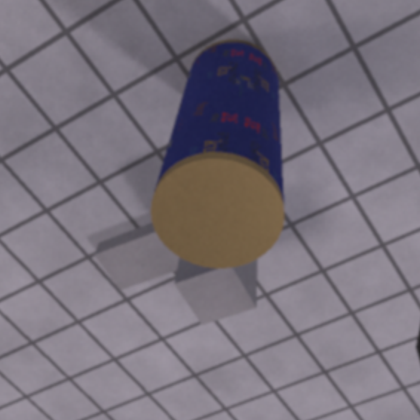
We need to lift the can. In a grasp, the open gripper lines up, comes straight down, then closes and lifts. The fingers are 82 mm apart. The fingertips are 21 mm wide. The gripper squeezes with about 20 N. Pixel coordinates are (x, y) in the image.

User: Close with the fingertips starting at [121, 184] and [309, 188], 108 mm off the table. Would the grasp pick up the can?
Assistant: Yes.
